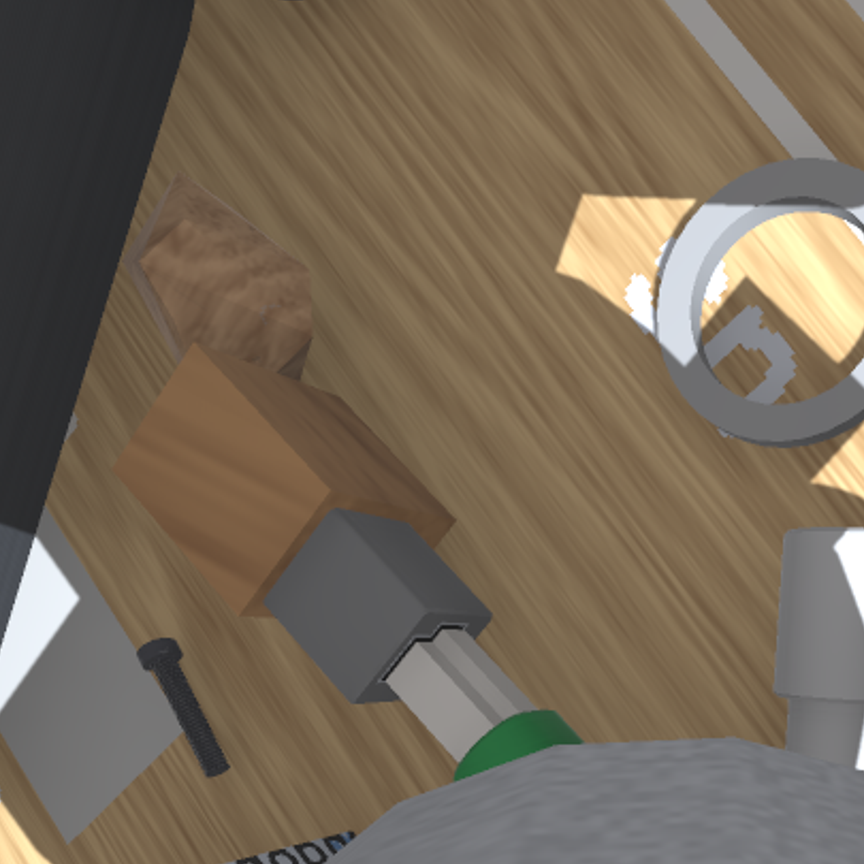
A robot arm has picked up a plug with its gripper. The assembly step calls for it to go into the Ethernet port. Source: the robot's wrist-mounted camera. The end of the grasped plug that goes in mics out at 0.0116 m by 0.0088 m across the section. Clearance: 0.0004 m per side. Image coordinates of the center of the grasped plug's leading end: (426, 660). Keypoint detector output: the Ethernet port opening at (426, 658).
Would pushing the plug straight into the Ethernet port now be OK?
Yes. It's lined up and straight, so guide it straight in.
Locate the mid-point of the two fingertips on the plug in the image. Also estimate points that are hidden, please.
(626, 860)
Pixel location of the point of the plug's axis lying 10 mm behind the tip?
(477, 716)
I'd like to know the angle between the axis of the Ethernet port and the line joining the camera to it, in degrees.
67
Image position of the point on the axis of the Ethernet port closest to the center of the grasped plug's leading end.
(427, 659)
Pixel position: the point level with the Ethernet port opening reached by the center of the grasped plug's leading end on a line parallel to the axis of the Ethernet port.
(425, 659)
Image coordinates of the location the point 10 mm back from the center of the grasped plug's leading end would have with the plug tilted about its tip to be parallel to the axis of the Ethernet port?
(477, 716)
